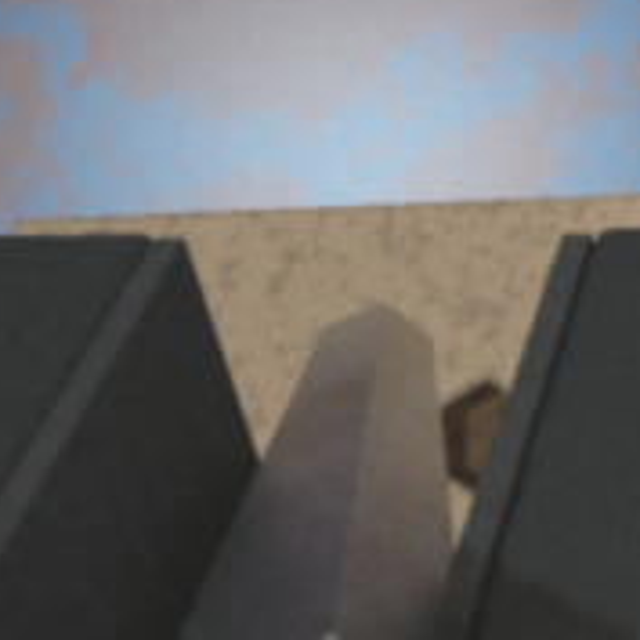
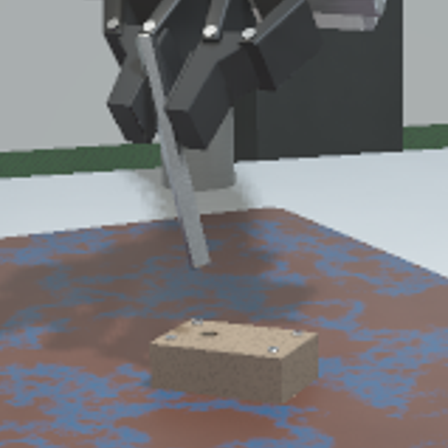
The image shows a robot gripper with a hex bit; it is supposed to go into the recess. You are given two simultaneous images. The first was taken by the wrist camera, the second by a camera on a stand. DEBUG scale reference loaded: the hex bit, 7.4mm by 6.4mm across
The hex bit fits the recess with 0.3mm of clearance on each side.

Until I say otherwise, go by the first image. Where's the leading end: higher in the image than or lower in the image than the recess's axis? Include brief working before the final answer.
Leading end at (371, 362), recess at (480, 437)
Gap along the axis ≈ 25.3 mm
Pushed straight in, it lands at (487, 373)
Its miss has a component of 64.0 px up in the image
Scale that way ≈ 14.39 px/mm
Offset = 64.0 / 14.39 = 4.4 mm
Answer: Higher
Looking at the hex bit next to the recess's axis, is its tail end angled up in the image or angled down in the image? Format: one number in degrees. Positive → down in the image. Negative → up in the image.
7
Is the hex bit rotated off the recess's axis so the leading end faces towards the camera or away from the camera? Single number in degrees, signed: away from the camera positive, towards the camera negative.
19
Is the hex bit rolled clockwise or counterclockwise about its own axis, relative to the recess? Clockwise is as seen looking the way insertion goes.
Clockwise
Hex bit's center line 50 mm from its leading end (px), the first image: (344, 517)
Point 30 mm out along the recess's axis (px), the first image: (334, 440)
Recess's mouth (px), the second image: (208, 333)
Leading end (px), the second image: (200, 266)
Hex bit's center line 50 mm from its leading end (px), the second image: (167, 127)
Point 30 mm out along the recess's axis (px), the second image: (206, 251)
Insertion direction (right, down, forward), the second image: [0.01, 0.97, 0.24]
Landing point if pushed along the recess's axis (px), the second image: (202, 336)
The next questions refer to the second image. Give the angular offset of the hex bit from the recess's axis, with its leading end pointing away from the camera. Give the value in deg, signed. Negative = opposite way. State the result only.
-16
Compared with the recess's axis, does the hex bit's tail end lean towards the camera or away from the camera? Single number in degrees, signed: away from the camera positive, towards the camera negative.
16
